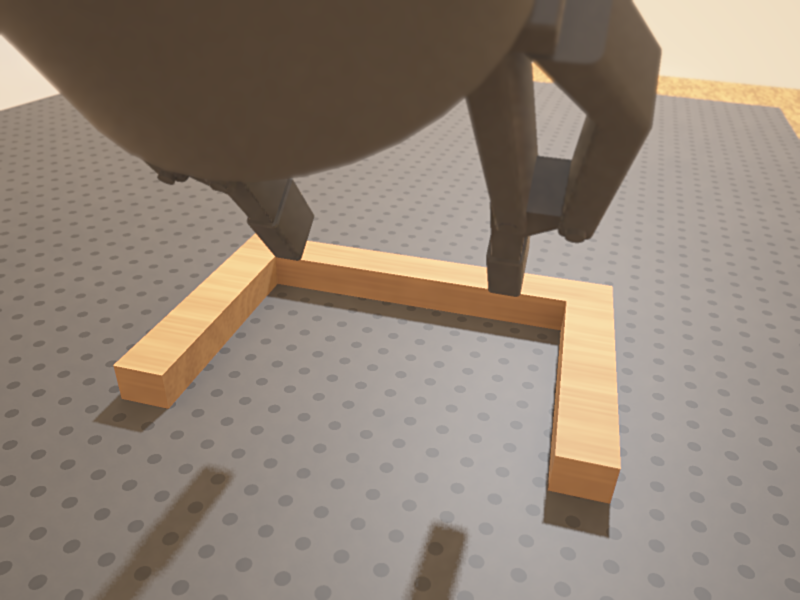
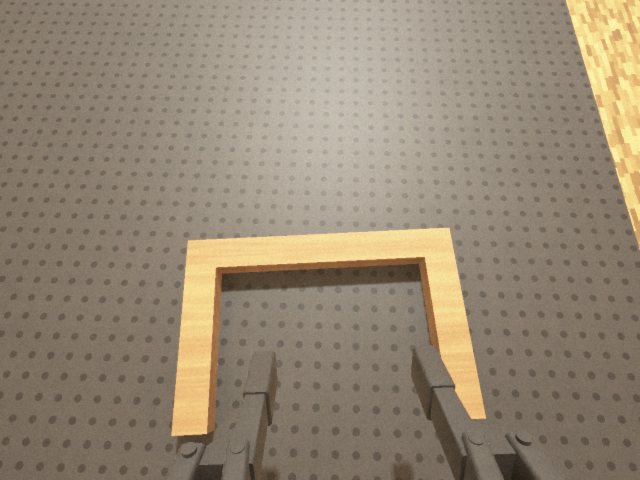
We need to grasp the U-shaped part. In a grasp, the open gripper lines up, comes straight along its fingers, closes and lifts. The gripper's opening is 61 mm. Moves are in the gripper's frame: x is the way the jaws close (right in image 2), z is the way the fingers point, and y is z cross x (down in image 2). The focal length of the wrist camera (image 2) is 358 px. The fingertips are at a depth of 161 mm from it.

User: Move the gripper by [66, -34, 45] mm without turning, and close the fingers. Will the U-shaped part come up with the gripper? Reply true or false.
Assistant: false

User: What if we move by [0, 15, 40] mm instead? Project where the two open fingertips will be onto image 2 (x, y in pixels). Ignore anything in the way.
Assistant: [285, 342] and [392, 338]

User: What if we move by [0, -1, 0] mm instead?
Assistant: [276, 364] and [411, 359]

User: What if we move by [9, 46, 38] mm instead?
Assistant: [303, 387] and [406, 384]

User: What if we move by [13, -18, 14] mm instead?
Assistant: [304, 315] and [434, 311]

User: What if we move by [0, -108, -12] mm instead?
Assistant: [249, 113] and [440, 107]

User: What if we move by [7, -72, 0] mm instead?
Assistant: [280, 211] and [438, 206]
